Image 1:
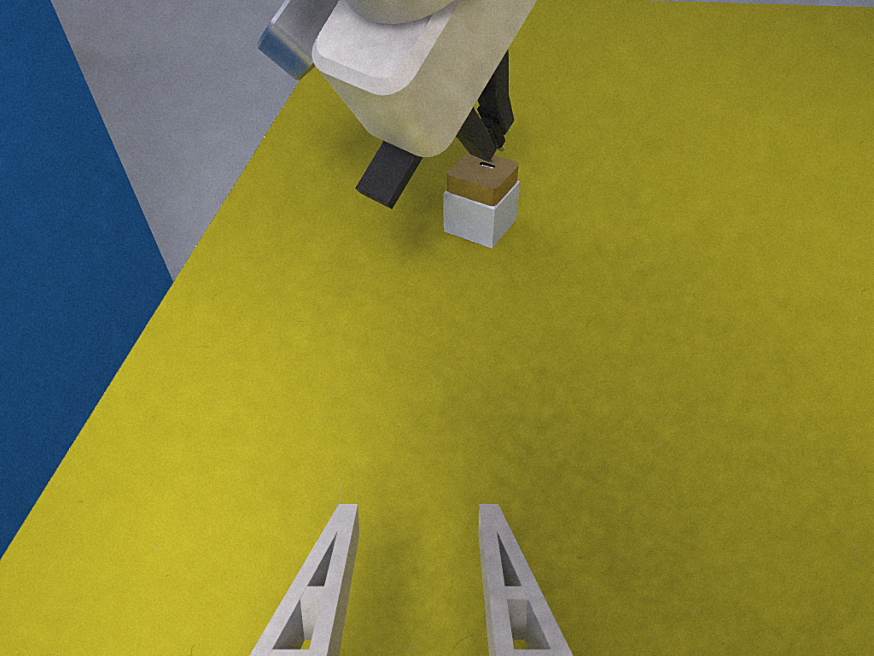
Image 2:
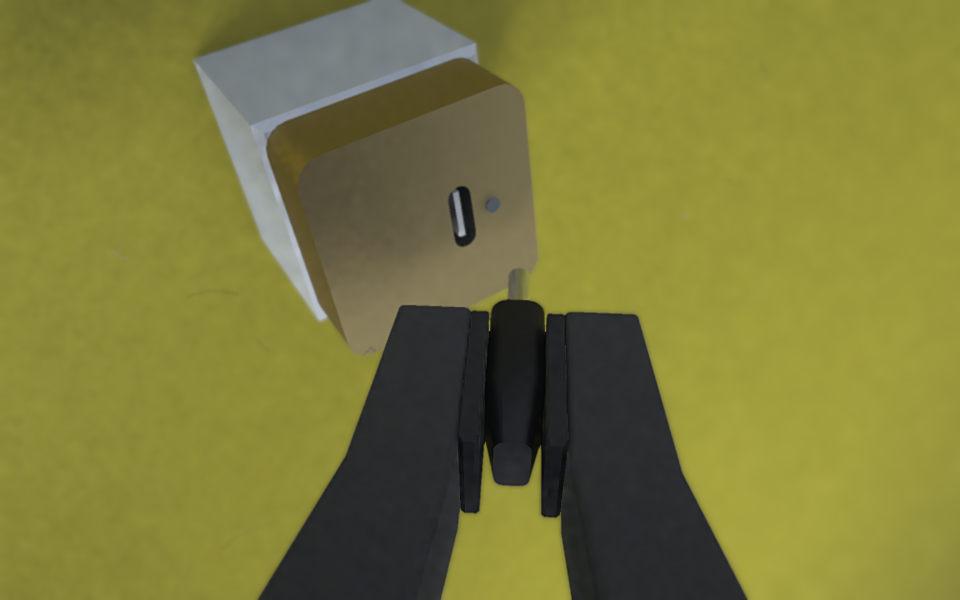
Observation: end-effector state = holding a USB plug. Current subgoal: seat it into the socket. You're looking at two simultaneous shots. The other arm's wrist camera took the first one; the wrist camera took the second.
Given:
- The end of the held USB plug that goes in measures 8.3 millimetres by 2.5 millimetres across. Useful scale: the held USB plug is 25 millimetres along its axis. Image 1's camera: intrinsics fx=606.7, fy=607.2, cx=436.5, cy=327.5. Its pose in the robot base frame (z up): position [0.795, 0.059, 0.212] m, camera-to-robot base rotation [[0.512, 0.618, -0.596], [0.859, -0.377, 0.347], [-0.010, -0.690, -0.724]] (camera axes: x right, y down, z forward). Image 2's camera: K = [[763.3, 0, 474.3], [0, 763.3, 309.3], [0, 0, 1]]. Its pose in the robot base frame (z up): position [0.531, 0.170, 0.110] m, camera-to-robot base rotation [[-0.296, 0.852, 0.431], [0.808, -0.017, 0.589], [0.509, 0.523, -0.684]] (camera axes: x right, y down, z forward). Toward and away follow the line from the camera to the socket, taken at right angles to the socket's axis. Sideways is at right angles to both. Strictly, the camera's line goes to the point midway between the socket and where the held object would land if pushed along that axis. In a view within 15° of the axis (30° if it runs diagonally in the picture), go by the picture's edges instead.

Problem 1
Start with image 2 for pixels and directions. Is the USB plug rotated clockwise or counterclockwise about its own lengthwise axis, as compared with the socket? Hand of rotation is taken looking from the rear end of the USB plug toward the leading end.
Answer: Clockwise
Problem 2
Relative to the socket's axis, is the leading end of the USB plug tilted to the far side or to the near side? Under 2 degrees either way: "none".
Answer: Far side
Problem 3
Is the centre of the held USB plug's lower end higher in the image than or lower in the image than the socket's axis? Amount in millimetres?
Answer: 2.3 mm lower
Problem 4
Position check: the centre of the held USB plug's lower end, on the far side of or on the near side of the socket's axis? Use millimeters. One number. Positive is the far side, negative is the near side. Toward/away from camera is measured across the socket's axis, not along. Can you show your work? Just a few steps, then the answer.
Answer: Image 2: leading end at (518, 293), socket at (462, 217)
Image 1: leading end at (497, 147), socket at (487, 165)
Let g be the gap along the axis, d the offset away from image 2's camera, and s the offset downward in image 2
s ≈ 2.3 mm
In image 2 it looks 11.0 mm out along the axis: 0.66 g + 0.75 d - 0.01 s = 11.0
In image 1 it looks 4.7 mm across the axis (right is positive): 1.0 d + 0.08 s = 4.7
Solving: g = 11.6 mm, d = 4.5 mm
Answer: 4.5
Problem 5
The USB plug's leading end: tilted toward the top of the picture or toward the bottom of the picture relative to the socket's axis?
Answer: Up
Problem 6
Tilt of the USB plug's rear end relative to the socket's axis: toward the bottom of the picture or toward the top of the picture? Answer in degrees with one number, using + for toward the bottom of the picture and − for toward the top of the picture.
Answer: 29
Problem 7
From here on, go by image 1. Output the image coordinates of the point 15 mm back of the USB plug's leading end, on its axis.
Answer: (491, 132)
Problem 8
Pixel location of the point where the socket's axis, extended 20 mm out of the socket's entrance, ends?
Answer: (489, 130)
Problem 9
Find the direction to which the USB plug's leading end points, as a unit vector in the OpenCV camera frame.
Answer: [0.30, 0.21, 0.93]
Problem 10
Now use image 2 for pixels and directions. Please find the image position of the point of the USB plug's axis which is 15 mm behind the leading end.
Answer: (514, 386)
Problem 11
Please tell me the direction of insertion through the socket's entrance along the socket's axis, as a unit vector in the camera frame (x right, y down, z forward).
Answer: [-0.51, -0.52, 0.68]
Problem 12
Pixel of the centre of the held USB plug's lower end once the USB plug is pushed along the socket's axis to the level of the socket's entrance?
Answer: (469, 248)
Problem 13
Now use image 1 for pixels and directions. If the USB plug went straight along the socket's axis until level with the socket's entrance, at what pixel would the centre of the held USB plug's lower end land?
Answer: (496, 167)
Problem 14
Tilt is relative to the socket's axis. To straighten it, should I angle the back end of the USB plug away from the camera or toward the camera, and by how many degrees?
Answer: Away from the camera, 32 degrees
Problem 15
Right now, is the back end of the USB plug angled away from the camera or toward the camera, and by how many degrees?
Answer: Toward the camera, 32 degrees
